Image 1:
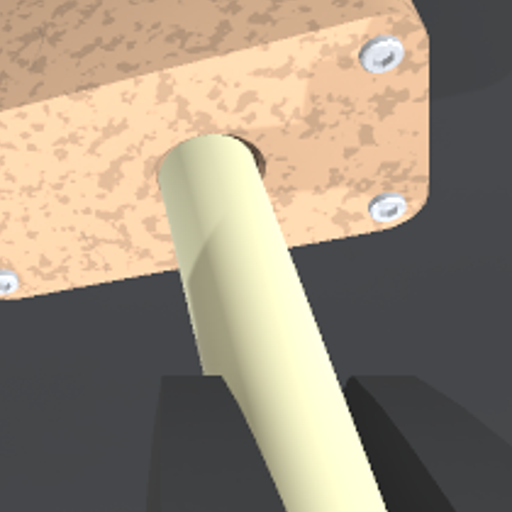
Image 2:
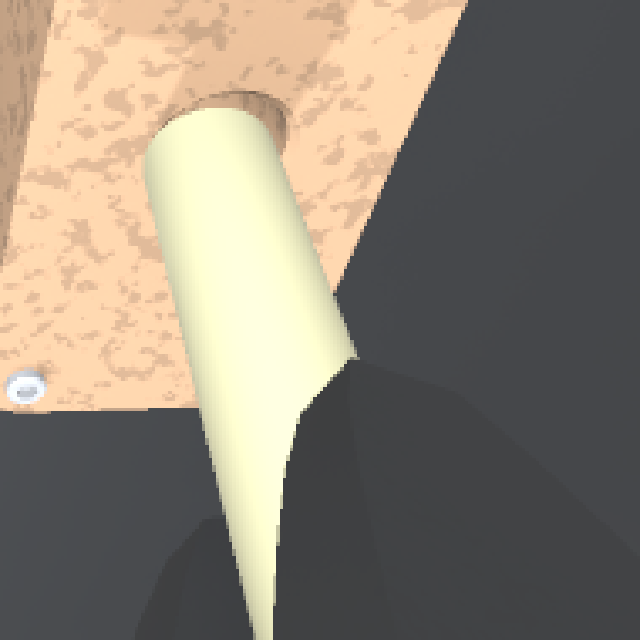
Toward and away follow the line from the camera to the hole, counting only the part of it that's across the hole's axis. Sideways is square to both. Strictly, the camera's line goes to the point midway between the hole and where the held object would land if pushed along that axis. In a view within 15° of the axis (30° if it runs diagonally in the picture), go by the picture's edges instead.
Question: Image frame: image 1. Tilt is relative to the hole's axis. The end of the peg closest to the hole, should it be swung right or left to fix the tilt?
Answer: It should be swung right.
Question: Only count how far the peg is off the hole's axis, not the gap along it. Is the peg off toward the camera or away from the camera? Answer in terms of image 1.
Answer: toward the camera
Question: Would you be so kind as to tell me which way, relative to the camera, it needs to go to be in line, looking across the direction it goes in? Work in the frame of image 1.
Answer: Away from the camera
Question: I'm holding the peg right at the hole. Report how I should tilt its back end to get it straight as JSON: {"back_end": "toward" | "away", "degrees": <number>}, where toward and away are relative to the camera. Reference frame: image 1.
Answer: {"back_end": "away", "degrees": 8}
